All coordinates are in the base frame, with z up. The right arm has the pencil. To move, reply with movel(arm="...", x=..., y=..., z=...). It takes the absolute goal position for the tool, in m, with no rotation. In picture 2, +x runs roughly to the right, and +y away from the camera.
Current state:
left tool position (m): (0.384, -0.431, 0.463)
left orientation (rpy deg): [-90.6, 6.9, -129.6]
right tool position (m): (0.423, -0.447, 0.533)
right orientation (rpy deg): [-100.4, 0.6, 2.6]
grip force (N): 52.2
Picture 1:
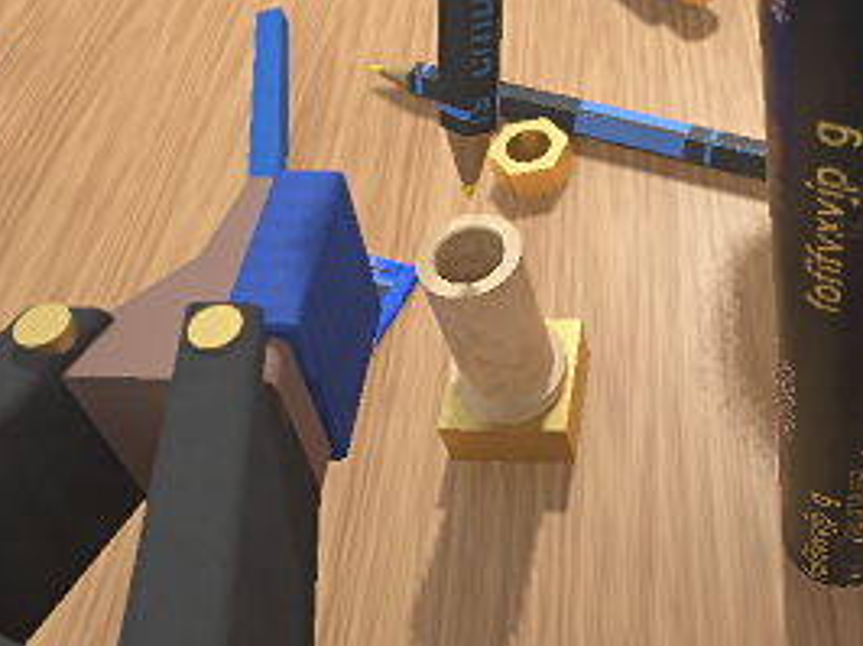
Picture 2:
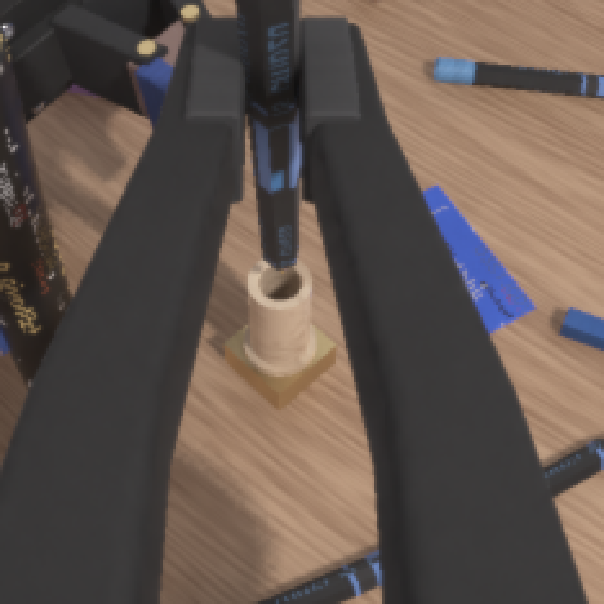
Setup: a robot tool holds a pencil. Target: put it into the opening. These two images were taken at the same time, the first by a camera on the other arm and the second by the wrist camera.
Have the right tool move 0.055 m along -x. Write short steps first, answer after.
Now at (0.423, -0.447, 0.533)
Move by (-0.055, 0.000, 0.000)
x: 0.423 - 0.055 = 0.368
y: -0.447 + 0.000 = -0.447
z: 0.533 + 0.000 = 0.533
Final answer: movel(arm="right", x=0.368, y=-0.447, z=0.533)
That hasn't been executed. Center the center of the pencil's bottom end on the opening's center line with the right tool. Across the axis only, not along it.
movel(arm="right", x=0.422, y=-0.444, z=0.533)
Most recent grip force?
52.2 N
